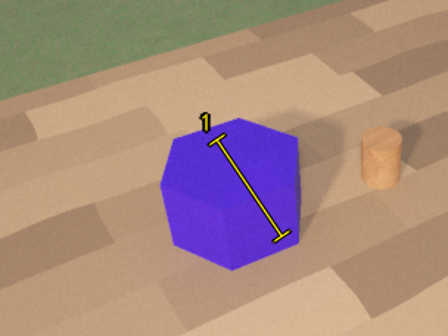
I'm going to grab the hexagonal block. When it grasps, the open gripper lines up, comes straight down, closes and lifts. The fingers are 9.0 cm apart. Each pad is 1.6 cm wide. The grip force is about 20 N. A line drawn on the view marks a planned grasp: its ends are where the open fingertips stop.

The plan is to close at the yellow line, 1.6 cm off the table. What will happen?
It's held firmly, and lifts cleanly.
